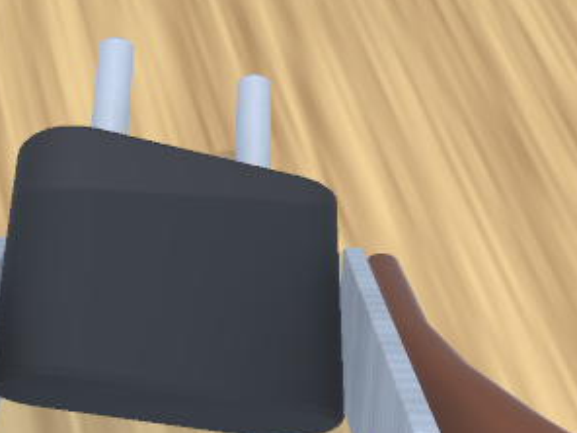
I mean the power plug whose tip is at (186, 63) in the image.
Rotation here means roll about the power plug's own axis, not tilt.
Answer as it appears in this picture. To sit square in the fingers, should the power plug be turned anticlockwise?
yes
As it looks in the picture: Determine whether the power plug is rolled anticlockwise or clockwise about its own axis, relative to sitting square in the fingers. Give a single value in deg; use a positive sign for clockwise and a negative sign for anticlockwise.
22
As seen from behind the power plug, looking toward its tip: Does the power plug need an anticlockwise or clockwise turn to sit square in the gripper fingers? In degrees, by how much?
22° anticlockwise
